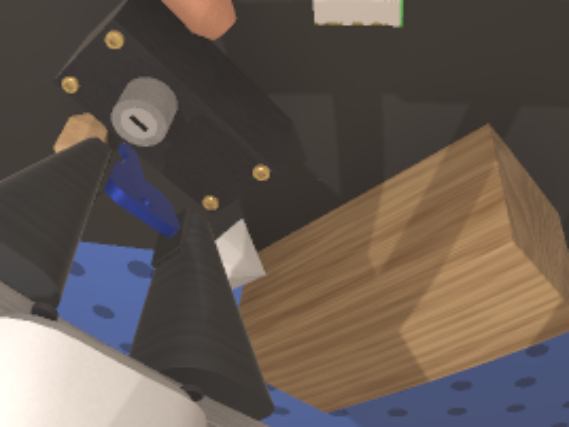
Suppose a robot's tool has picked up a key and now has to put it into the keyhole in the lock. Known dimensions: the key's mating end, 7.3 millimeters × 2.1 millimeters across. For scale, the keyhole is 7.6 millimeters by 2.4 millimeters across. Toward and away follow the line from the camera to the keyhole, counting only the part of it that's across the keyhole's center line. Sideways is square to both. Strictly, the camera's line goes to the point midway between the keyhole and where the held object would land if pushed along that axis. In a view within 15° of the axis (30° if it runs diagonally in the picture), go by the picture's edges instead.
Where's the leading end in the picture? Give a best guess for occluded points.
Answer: [125, 146]

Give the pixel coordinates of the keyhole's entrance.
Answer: [138, 123]

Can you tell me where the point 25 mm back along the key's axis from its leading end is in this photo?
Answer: [133, 174]

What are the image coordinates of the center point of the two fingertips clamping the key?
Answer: [141, 190]

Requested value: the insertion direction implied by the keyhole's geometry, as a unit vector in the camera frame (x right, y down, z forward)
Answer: [0.07, -0.70, 0.71]

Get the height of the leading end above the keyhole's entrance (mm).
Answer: 12.8

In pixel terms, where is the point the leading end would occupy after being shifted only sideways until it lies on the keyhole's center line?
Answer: [126, 148]

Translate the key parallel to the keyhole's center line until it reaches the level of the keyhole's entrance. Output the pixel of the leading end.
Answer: [137, 121]

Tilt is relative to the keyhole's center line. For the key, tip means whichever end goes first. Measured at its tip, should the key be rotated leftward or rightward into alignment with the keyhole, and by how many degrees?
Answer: Rightward, 13°

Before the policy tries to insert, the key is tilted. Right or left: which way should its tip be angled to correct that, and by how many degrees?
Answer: Right, 13 degrees

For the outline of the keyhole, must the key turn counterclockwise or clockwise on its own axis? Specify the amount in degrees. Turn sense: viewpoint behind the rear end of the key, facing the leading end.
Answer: Hard to tell from this view: somewhere between 20° clockwise and 12° counterclockwise. A closer look or another angle would help.

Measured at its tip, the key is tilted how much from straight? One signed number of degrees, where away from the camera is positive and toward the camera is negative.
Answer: +32°
